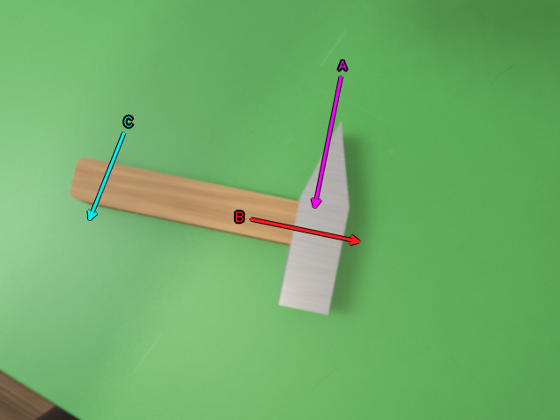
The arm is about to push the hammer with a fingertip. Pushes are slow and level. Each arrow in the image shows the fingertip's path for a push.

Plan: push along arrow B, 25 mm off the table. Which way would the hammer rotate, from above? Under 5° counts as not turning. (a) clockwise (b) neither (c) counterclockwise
b
